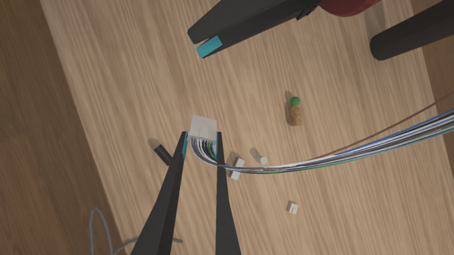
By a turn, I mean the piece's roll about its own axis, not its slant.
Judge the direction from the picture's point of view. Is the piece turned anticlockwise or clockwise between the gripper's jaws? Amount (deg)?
clockwise, 17.8°
